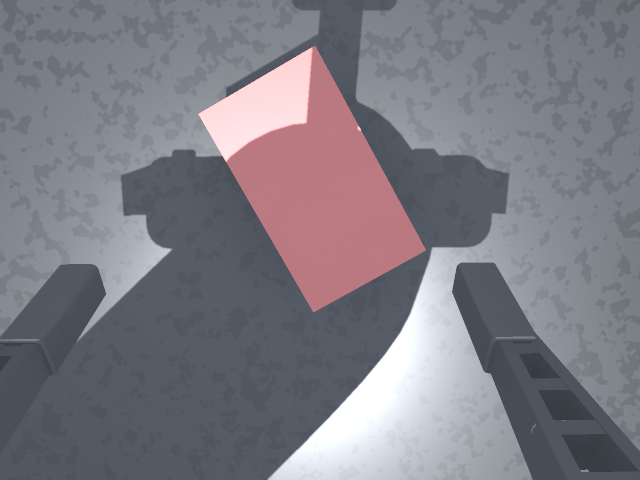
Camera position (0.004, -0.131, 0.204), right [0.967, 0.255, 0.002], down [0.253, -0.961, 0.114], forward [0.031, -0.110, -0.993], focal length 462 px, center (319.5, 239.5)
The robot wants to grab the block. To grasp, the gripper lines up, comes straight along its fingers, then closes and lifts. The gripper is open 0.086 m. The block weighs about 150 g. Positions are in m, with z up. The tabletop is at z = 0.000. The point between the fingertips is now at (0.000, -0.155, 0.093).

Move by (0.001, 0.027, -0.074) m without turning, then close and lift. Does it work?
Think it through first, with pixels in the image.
Open fingertips: (205, 179) and (422, 178)
Their height above the table: 0.019 m
Way in: clear.
The fingers overlap it by 0.032 m from their tips.
Width at the pads: 0.058 m
Once gripped, the pads press on it about 10° from head-on.
Weight: about 150 g
Center of mass: (314, 183)
The pads can hold that.
Answer: Yes.
